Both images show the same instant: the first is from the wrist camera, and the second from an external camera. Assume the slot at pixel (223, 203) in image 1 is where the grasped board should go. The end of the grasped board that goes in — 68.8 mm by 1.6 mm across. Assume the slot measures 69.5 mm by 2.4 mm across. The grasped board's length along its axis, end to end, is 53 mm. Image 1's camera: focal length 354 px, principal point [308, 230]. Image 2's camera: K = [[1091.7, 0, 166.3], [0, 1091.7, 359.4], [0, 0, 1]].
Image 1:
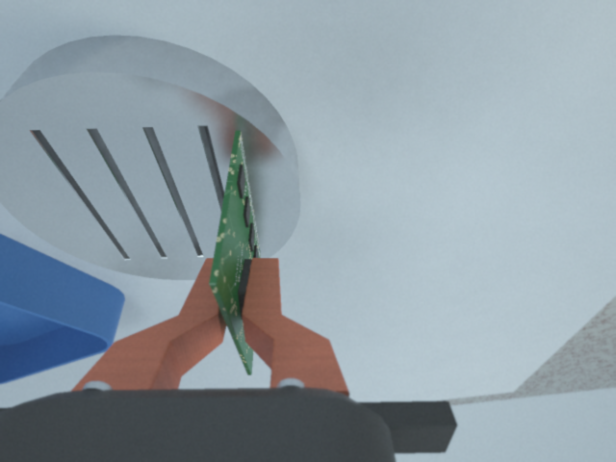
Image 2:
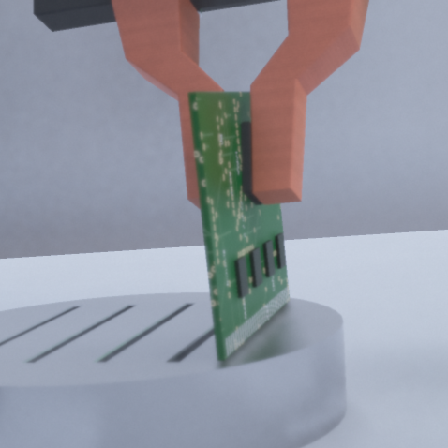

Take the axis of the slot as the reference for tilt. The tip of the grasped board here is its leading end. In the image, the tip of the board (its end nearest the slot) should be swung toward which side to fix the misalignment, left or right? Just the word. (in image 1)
left

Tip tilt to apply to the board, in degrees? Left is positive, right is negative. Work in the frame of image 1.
+3°

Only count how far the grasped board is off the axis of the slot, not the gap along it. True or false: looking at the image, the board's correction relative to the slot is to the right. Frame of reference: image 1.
False
